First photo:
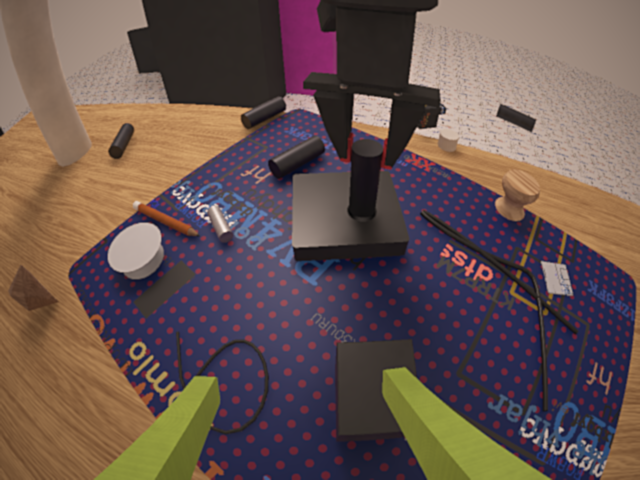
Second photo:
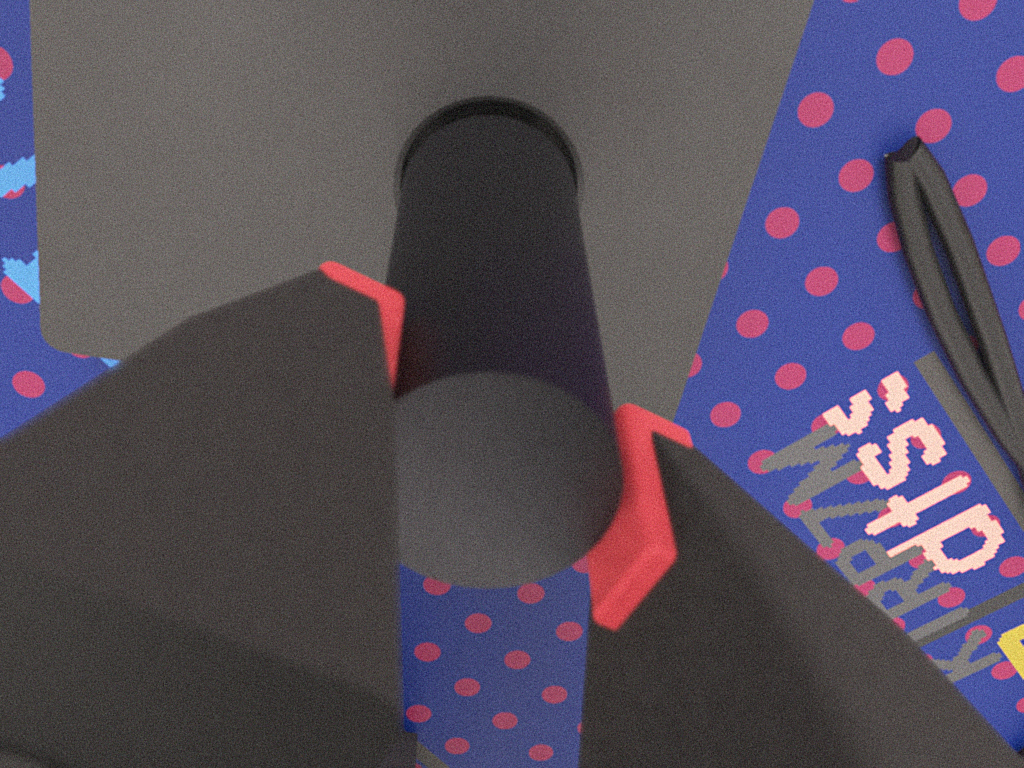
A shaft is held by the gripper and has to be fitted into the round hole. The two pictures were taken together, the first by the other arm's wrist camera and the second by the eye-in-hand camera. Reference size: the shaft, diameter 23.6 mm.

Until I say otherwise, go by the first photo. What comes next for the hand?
It's lined up and straight, so guide it straight in.
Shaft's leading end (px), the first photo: [362, 207]
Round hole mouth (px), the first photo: [361, 210]
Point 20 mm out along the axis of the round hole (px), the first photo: [363, 193]
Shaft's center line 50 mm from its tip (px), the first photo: [366, 161]
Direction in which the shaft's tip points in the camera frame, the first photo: [0.03, 0.64, 0.77]
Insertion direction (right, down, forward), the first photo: [0.03, 0.64, 0.77]
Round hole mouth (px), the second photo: [489, 190]
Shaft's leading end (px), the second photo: [488, 199]
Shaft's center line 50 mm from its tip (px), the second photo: [488, 402]
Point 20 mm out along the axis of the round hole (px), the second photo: [489, 252]
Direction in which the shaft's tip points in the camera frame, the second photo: [-0.02, -0.53, 0.85]
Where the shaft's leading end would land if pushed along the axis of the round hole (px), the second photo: [488, 189]
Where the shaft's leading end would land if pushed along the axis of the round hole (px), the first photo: [361, 210]
